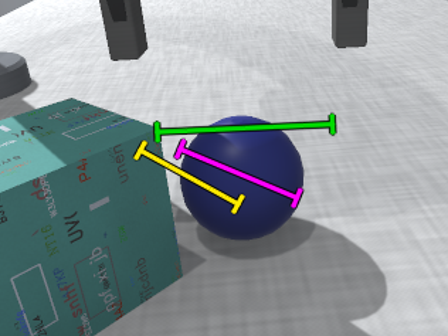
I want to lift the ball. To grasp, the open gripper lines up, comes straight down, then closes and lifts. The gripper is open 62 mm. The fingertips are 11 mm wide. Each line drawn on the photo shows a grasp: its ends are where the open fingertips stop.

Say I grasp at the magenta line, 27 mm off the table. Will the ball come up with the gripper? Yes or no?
Yes
